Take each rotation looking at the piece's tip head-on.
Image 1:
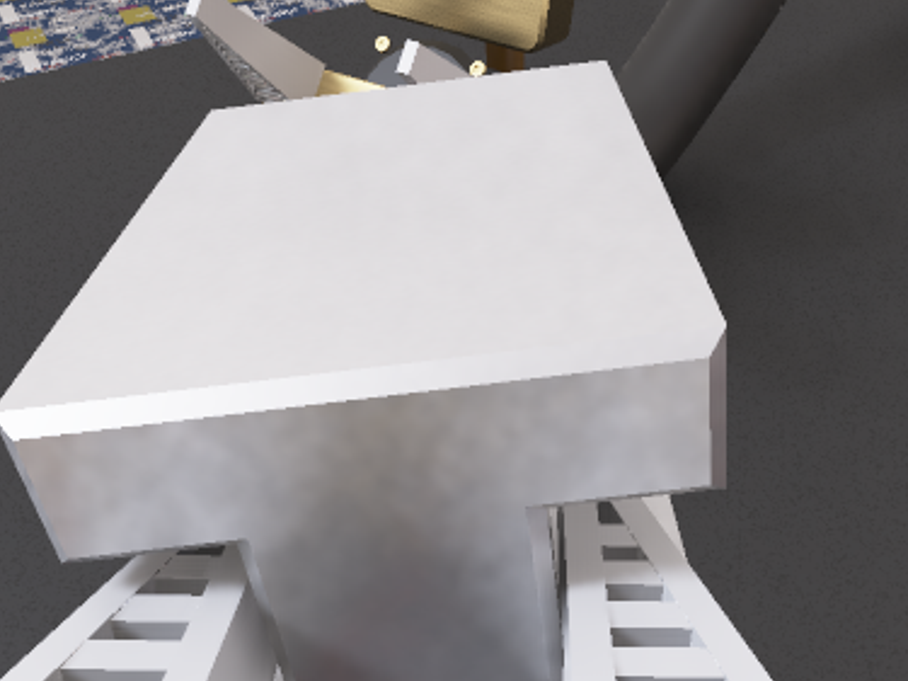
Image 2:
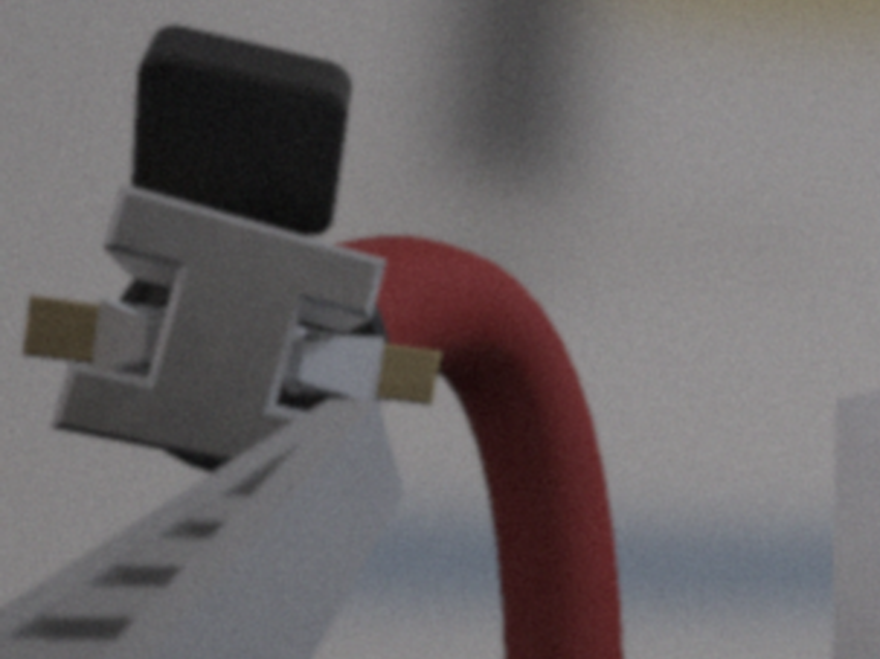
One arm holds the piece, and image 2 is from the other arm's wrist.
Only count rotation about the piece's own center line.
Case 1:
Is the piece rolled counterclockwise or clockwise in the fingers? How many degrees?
7° clockwise

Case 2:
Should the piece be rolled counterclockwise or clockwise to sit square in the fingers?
counterclockwise

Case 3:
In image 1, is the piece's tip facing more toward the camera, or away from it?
away
